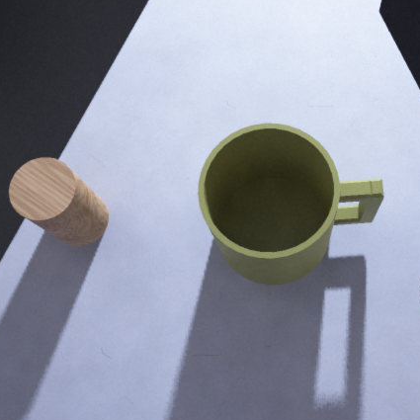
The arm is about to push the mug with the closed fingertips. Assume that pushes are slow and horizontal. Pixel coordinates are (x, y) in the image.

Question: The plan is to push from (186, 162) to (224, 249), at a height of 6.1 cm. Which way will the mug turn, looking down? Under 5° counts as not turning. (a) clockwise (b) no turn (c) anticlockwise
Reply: c
